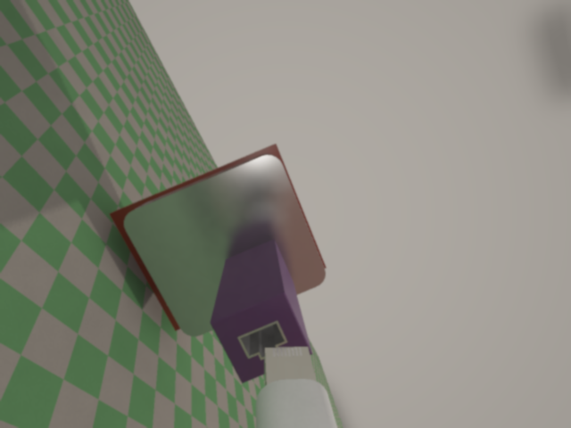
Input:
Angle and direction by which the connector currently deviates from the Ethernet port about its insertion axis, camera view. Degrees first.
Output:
24° clockwise
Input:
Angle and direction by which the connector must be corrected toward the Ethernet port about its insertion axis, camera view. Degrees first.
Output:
24° counterclockwise
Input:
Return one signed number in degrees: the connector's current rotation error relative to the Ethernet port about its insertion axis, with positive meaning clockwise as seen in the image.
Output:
24
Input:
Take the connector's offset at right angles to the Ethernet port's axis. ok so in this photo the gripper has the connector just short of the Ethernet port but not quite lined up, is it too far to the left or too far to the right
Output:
too far to the right
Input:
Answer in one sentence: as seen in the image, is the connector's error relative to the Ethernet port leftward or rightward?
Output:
Its error is rightward.
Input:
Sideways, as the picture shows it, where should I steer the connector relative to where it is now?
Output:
Further left
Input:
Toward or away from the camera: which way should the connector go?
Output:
Away from the camera
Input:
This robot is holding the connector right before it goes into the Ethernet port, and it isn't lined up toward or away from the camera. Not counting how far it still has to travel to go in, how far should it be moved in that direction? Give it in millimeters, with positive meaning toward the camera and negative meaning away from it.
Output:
-2 mm
